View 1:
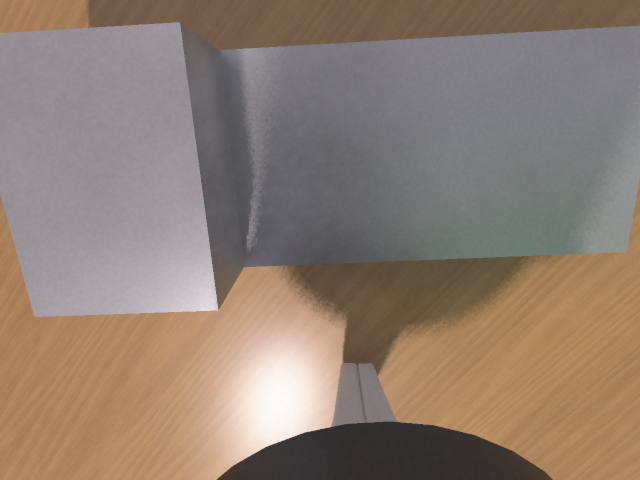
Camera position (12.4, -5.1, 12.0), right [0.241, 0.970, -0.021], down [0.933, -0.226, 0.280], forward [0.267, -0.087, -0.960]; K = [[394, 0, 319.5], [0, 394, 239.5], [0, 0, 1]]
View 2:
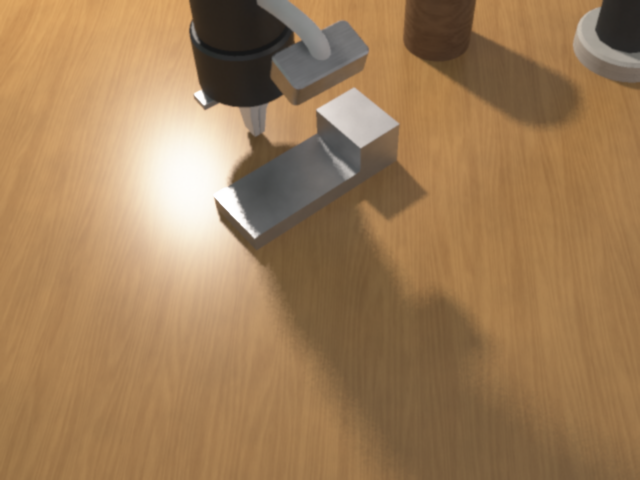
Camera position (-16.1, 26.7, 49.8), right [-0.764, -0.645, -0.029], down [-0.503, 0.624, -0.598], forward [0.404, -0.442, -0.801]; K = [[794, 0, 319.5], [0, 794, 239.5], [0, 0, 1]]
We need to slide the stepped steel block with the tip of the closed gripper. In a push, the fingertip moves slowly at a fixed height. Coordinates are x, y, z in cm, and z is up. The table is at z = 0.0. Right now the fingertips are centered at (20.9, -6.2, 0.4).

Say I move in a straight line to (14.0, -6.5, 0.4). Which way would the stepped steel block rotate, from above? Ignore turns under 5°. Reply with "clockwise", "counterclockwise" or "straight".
straight

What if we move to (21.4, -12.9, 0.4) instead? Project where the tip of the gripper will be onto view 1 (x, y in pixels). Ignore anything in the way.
(176, 432)

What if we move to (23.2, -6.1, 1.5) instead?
(374, 459)

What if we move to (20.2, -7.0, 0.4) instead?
(327, 372)
